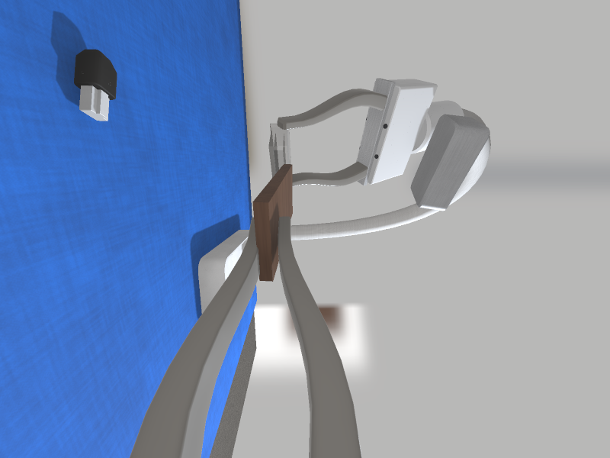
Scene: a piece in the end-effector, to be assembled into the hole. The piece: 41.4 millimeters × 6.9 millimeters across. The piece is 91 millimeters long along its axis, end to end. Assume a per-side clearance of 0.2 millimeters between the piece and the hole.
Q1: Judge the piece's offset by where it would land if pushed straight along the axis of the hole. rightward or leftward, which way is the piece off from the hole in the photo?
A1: rightward
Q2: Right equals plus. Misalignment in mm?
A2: 7 mm
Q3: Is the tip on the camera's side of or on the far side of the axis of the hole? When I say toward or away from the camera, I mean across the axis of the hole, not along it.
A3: Far side
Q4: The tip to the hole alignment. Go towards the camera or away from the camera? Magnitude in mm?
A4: Towards, 7 mm
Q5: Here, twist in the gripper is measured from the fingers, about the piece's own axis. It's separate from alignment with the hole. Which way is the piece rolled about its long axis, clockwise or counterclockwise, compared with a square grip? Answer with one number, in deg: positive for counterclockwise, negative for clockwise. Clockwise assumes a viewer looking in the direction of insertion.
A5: -1
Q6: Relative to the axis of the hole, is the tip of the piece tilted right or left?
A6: Right
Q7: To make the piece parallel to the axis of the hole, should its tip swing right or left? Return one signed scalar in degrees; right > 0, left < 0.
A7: -8
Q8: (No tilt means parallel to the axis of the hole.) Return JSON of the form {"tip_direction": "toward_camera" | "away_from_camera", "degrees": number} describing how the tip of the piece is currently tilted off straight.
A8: {"tip_direction": "away_from_camera", "degrees": 18}
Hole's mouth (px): (280, 174)
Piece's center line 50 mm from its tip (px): (278, 212)
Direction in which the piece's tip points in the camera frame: [0.06, -0.44, 0.90]
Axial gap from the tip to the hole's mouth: 12 mm
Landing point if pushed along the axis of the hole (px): (288, 182)
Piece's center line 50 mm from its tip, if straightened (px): (287, 233)
